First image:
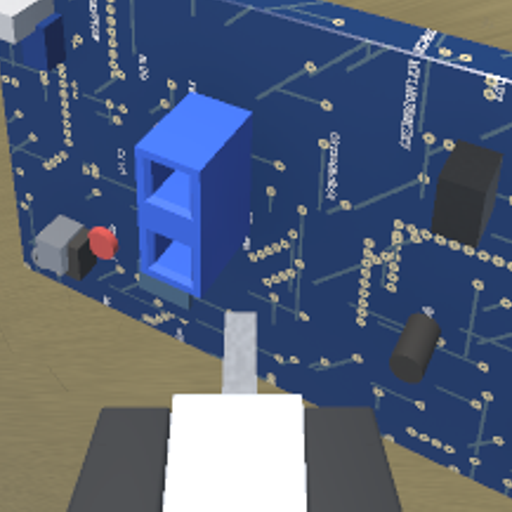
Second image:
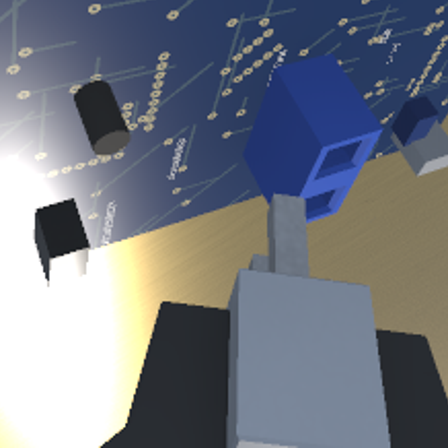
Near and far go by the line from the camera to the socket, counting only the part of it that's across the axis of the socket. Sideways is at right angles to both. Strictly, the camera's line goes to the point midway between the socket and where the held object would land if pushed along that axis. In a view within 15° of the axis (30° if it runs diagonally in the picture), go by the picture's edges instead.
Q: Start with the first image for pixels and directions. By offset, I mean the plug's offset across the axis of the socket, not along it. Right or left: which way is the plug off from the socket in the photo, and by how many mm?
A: Right, 16.8 mm

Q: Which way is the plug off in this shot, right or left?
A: It's off to the right.

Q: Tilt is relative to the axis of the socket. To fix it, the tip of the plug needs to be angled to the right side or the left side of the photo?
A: It needs to be angled to the right side.

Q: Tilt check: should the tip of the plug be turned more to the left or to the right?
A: right
